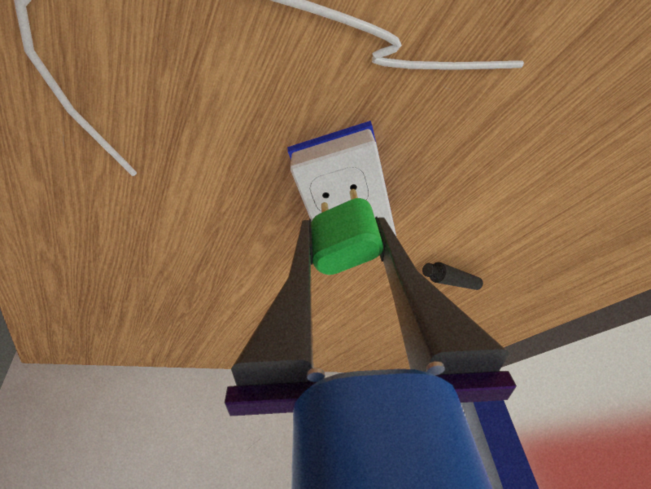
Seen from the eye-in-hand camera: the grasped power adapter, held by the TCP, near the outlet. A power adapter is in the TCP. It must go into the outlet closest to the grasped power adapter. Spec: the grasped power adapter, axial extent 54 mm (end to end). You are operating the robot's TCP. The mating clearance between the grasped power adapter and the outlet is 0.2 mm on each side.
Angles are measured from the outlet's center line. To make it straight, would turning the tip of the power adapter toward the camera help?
No
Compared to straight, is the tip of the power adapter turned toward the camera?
Yes
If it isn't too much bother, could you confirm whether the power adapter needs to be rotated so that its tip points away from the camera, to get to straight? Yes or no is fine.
Yes
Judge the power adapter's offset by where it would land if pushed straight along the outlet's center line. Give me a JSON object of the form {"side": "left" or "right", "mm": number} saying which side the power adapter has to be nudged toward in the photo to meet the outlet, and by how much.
{"side": "right", "mm": 1.2}
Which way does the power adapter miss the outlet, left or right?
left
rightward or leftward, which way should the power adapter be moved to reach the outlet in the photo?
rightward
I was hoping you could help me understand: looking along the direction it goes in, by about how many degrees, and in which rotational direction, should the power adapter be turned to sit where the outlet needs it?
9° clockwise
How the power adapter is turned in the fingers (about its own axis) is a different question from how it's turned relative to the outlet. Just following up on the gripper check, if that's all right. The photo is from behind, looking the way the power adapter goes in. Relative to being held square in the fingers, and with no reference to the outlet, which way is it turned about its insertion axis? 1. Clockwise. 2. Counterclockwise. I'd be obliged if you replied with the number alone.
2
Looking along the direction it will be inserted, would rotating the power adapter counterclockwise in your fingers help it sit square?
No
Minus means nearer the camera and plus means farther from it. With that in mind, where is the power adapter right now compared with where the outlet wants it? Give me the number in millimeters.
-6.1 mm
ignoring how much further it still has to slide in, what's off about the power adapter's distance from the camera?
it's too close
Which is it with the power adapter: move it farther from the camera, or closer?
Move it farther from the camera, 6.1 mm.
